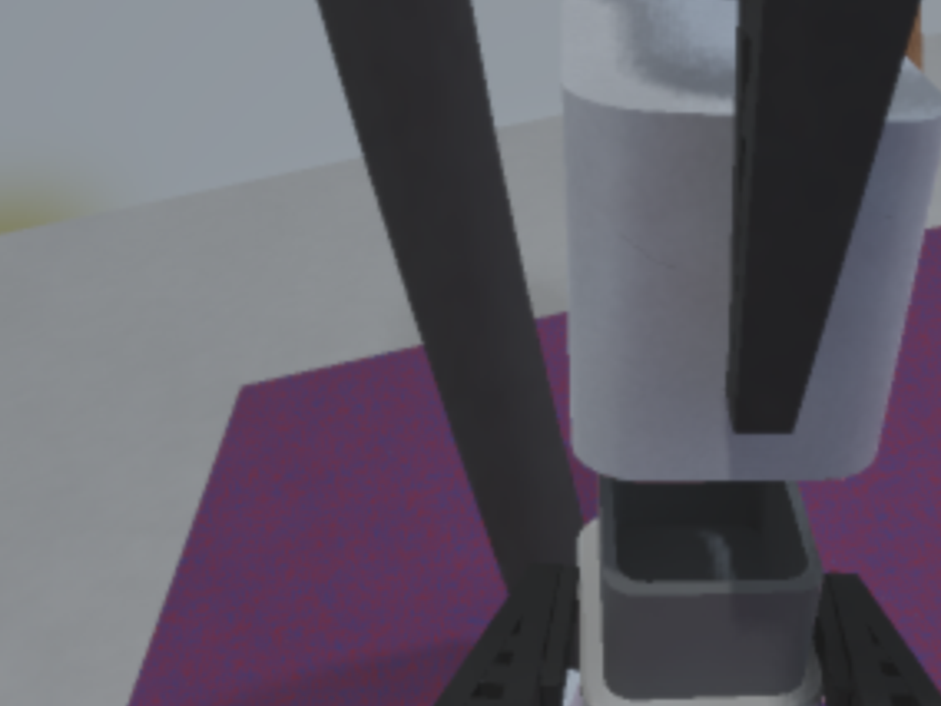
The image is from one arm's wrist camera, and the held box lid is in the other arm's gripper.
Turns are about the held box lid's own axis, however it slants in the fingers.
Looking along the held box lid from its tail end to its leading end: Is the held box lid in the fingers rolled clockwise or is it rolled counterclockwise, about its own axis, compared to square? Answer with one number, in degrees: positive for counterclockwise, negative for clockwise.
0
